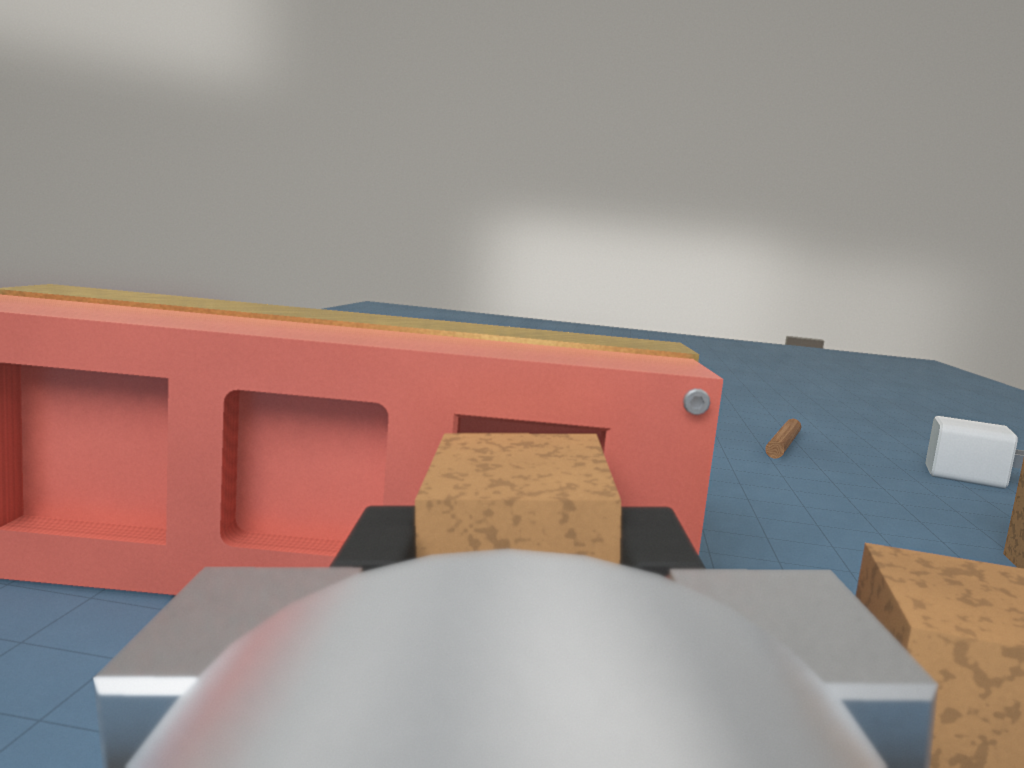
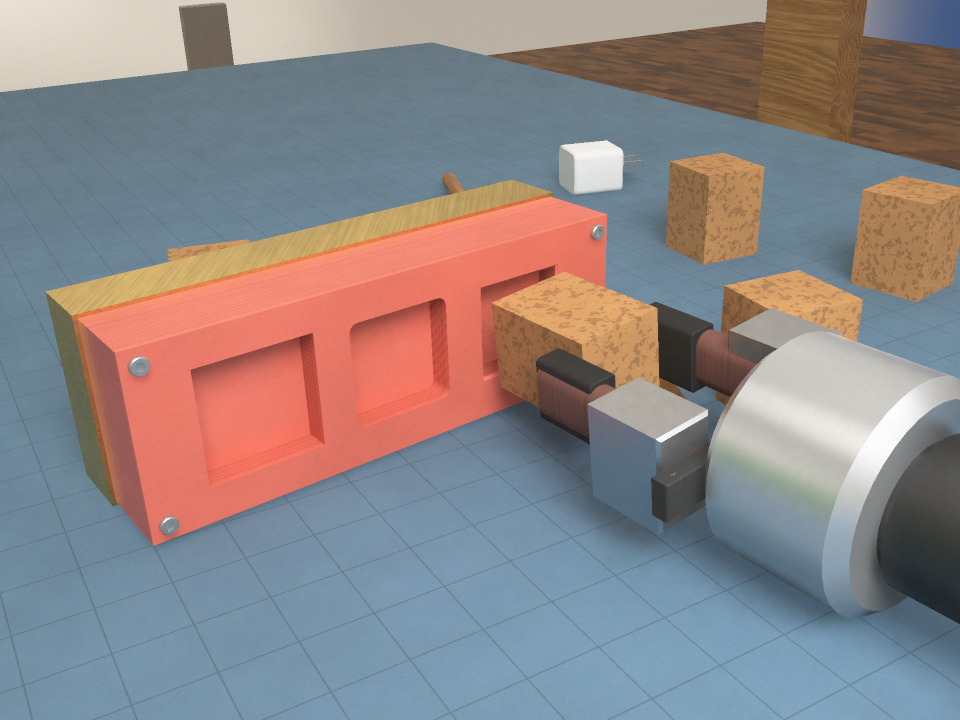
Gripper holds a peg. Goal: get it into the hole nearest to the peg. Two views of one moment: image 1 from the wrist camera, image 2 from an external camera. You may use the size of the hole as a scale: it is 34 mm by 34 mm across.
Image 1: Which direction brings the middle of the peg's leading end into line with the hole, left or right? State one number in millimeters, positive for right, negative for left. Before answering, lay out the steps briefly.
Leading end at (520,506), hole at (525,496)
Gap along the axis ≈ 7.6 mm
Pushed straight in, it lands at (520,495)
Its miss has a component of 5.0 px left
Scale that way ≈ 4.34 px/mm
Offset = 5.0 / 4.34 = 1.2 mm
=> 1.2
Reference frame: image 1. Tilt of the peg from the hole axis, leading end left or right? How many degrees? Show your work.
Leading end at (520,506)
20 mm back along its center line: (519,539)
If it were straight, that would be at (519,539)
The difference has a component of 0.0 px left
At about 5.11 px/mm, that's 0.0 / 5.11 = 0.0 mm
Its back end leans asin(0.0 / 20) = 0° that way
=> 0°
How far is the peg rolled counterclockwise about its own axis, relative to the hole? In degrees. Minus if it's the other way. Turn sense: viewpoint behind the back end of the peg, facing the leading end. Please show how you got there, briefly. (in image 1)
Across its leading end, its midline runs from (445,506) to (595,506)
Matched to the hole, that would run from (445,499) to (594,513)
So it's rolled about 5° counterclockwise
=> 5
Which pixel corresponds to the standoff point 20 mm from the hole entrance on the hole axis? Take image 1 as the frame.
(525,527)
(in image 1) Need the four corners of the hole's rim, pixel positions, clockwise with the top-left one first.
(457,418), (606,432), (590,572), (446,559)
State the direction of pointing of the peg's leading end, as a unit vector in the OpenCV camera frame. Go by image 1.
[0.02, -0.17, 0.98]
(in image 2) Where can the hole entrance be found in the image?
(521,322)
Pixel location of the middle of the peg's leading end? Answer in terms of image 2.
(532,329)
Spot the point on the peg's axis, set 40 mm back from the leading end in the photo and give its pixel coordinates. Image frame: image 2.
(611,365)
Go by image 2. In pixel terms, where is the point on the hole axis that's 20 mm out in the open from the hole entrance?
(557,339)
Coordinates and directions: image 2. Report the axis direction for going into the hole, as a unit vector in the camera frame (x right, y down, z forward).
[-0.61, -0.32, 0.73]
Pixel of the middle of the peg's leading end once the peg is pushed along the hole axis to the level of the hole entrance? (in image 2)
(518,322)
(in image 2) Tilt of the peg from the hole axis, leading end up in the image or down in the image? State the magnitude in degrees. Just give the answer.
0°
